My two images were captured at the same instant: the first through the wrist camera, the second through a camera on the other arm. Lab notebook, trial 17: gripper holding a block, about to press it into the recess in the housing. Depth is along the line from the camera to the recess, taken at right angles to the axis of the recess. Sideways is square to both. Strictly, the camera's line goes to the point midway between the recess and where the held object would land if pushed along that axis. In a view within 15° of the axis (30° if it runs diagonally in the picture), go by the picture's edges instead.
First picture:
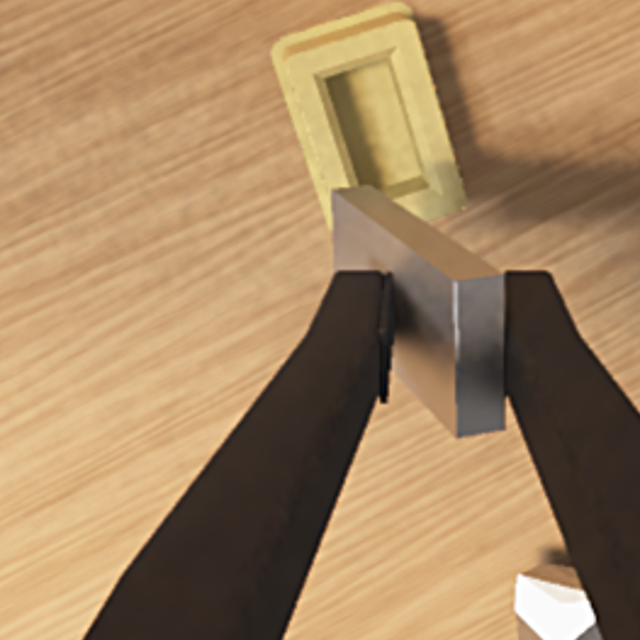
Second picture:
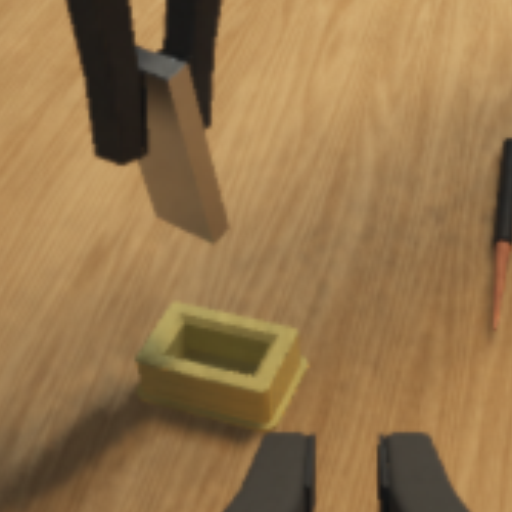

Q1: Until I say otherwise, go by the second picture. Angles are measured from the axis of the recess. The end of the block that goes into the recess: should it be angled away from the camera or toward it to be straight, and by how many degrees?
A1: Toward the camera, 9°
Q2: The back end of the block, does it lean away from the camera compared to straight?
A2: No
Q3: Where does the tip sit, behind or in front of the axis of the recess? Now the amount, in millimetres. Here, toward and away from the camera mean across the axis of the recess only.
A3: behind, 16.2 mm
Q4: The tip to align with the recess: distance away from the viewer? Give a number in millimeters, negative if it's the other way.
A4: -16.2
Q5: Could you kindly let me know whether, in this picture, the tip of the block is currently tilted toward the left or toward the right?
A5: The tip is tilted toward the right.
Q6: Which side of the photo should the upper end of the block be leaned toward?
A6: The right.
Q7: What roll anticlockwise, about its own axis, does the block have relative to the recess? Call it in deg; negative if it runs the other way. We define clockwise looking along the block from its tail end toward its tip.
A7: -16
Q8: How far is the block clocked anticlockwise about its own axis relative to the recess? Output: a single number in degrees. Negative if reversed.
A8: -16
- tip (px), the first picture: [351, 246]
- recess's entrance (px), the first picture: [379, 135]
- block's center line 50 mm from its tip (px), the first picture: [452, 333]
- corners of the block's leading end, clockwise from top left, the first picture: [330, 188], [369, 184], [372, 303], [334, 308]
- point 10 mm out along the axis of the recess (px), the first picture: [386, 146]
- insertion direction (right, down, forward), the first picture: [-0.19, -0.26, 0.95]
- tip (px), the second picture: [192, 223]
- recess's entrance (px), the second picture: [216, 344]
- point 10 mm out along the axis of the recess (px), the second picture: [212, 320]
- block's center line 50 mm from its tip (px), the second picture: [153, 91]
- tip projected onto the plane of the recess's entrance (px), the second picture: [206, 309]
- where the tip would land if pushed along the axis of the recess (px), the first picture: [332, 197]
